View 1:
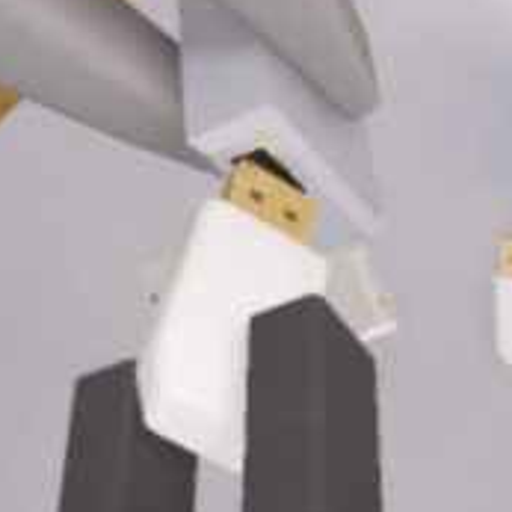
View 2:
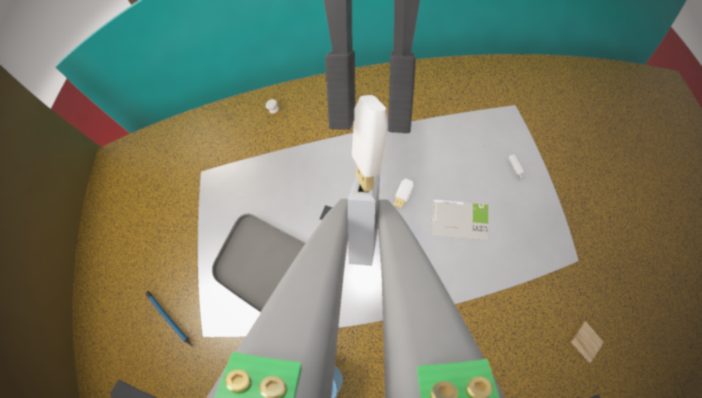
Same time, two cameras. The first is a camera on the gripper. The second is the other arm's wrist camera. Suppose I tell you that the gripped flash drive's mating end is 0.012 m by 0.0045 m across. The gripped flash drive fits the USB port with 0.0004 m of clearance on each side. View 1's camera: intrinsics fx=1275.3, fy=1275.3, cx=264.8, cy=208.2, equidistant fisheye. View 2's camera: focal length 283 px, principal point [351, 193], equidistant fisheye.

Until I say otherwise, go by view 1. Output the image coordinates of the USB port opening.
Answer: [270, 176]

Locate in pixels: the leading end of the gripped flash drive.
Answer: [272, 189]

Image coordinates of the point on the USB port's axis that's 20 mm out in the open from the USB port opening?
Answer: [284, 300]

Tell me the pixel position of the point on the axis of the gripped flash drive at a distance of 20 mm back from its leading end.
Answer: [244, 290]

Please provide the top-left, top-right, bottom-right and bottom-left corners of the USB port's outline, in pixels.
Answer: [228, 159], [263, 144], [309, 192], [276, 206]

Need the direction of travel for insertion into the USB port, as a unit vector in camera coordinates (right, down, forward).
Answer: [-0.09, -0.80, 0.60]

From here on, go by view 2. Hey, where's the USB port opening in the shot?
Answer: [364, 187]

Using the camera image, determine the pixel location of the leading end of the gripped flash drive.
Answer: [364, 182]

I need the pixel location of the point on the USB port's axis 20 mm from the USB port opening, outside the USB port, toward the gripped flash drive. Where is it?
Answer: [364, 148]

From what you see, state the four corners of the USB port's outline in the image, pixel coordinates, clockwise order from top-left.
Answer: [360, 181], [370, 182], [368, 192], [357, 192]

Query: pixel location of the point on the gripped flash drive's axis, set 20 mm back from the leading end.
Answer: [367, 150]

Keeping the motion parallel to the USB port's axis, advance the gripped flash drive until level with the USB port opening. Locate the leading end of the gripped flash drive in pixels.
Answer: [364, 187]

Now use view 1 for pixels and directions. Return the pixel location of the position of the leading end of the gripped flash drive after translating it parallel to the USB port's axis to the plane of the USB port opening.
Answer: [270, 176]

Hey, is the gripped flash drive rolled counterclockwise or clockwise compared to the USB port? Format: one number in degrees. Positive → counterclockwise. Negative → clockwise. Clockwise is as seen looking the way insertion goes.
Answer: 29.4

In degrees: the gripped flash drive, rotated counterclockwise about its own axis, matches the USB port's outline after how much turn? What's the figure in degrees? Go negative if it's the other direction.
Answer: -29.4

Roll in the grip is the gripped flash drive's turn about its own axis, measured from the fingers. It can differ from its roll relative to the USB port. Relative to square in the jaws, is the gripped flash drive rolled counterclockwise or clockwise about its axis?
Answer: Counterclockwise

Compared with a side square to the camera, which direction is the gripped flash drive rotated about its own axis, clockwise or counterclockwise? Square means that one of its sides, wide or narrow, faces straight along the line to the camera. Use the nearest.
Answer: Clockwise

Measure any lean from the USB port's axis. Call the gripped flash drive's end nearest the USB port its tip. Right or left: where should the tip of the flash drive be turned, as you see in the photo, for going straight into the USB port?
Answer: left

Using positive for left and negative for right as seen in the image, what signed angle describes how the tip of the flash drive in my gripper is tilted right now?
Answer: -13.7°

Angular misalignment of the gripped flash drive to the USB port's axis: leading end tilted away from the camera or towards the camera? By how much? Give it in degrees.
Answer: 14.9° away

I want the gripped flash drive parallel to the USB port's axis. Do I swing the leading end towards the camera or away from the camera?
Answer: Towards

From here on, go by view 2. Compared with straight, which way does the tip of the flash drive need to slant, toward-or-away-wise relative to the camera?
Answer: Toward the camera
